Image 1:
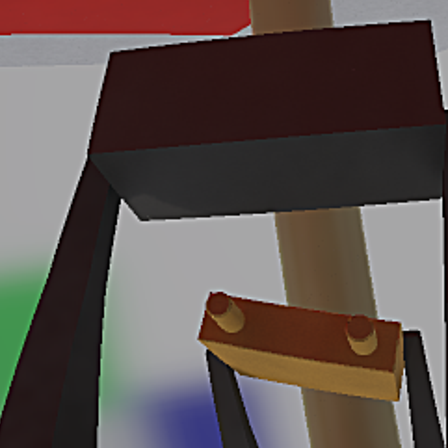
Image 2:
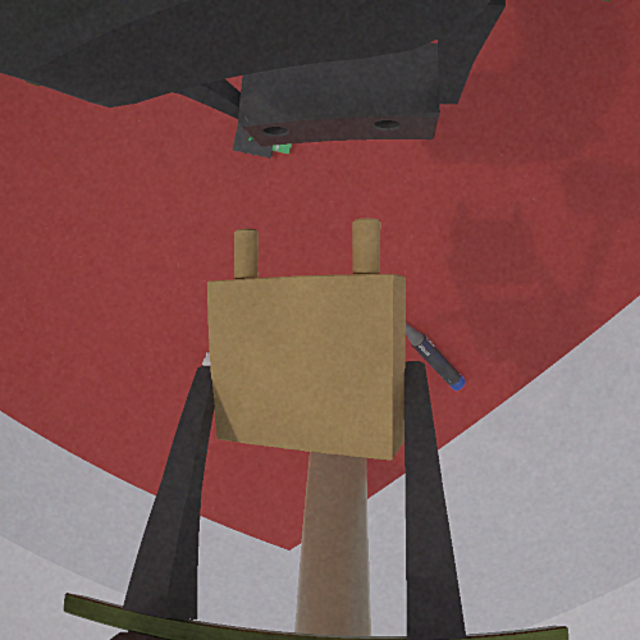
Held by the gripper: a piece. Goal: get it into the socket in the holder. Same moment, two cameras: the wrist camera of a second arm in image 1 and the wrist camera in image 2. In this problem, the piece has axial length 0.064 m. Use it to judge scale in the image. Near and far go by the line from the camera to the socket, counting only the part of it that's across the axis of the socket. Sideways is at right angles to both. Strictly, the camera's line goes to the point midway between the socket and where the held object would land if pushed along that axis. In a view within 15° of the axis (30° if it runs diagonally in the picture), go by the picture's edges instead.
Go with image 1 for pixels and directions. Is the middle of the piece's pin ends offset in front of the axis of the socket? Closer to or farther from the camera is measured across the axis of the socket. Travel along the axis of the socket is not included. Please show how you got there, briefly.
Image 1: leading end at (286, 316), socket at (272, 177)
Image 2: leading end at (302, 224), socket at (330, 127)
Let g be the gap along the axis, d the offset away from image 1's camera, and s the offset to the right in image 1
s ≈ -12.0 mm
In image 1 it looks 34.0 mm out along the axis: 0.53 g - 0.84 d - 0.07 s = 34.0
In image 2 it looks 27.5 mm out along the axis: 0.93 g + 0.36 d + 0.1 s = 27.5
Solving: g = 37.1 mm, d = -16.1 mm
Final answer: Yes
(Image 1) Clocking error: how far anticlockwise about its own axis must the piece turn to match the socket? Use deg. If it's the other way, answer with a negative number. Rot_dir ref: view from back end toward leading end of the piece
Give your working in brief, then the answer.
Across its leading end, its midline runs from (205, 301) to (373, 329)
Matched to the socket, that would run from (202, 320) to (374, 310)
So it's rolled about 13° anticlockwise
Final answer: -13
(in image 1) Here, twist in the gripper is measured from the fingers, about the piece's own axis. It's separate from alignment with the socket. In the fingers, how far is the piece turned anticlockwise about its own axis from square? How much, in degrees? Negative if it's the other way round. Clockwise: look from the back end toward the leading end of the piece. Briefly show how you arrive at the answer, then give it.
Across its leading end, its midline runs from (205, 301) to (373, 329)
Square in the fingers, that would run from (202, 319) to (374, 310)
So it's rolled about 13° anticlockwise
Final answer: 13
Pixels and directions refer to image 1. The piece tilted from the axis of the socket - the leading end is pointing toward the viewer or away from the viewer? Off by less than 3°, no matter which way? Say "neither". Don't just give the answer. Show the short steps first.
Leading end at (286, 316)
50 mm back along its center line: (315, 360)
If it were straight, that would be at (316, 360)
The difference has a component of 0.0 px away from the viewer
At about 2.93 px/mm, that's 0.0 / 2.93 = 0.0 mm
Its back end leans asin(0.0 / 50) = 0° that way
Final answer: neither
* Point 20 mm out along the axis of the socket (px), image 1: (289, 218)
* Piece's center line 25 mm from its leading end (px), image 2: (302, 312)
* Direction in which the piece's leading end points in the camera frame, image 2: [0.01, -0.98, -0.21]
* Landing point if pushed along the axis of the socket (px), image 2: (306, 105)
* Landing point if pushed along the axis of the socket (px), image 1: (251, 262)
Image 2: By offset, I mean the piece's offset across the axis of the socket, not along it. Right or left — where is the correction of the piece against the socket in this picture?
Right
